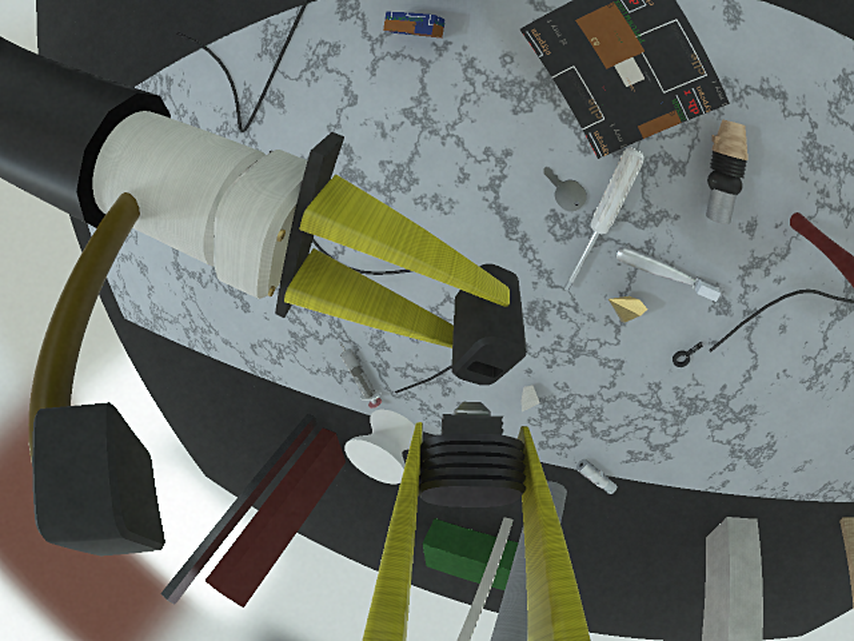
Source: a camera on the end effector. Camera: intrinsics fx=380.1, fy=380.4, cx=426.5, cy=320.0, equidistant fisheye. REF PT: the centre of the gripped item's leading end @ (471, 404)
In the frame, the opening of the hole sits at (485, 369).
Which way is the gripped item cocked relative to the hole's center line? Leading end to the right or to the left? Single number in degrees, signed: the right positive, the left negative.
-1
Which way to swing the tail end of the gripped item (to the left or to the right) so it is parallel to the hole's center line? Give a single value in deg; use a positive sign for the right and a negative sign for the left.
-1
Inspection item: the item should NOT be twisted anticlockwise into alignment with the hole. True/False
True
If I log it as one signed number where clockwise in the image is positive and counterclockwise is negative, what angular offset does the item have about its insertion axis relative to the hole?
-24°
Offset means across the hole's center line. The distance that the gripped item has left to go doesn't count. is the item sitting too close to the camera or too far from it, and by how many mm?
too close to the camera, 4 mm
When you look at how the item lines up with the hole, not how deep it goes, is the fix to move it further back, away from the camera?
Yes
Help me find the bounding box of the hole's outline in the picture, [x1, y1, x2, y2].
[465, 360, 504, 378]
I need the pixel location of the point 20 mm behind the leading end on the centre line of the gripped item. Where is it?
(471, 450)
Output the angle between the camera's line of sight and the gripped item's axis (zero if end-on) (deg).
63°
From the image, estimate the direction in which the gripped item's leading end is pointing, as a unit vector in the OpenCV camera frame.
[0.06, -0.77, 0.63]
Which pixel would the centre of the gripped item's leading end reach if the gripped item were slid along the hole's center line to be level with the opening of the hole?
(472, 364)
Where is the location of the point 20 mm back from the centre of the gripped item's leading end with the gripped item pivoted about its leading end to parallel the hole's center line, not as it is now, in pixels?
(470, 450)
